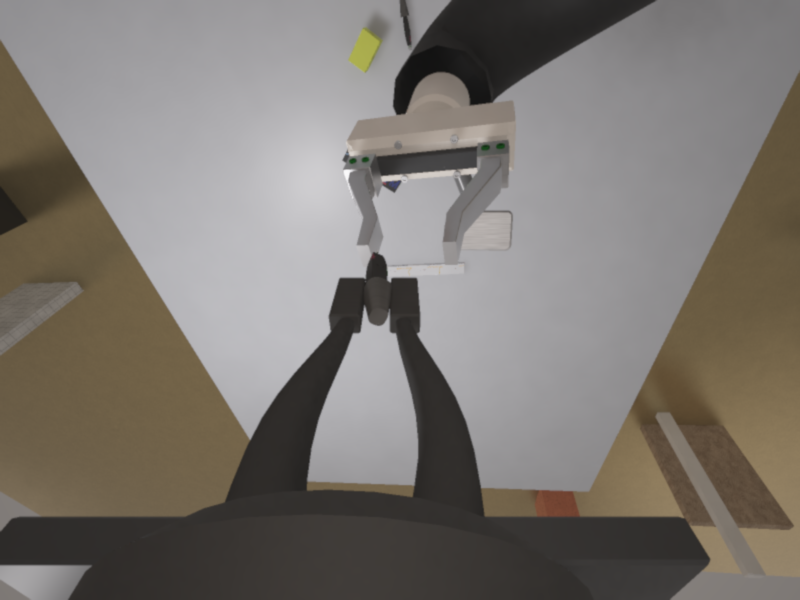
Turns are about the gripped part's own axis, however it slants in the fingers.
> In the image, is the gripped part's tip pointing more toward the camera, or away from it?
away

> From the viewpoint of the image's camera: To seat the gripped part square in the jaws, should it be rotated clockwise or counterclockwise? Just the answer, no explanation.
counterclockwise

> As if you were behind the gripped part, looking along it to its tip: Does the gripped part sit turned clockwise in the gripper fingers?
yes

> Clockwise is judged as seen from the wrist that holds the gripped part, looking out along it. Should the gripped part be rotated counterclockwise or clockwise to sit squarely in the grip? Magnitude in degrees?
25 deg counterclockwise
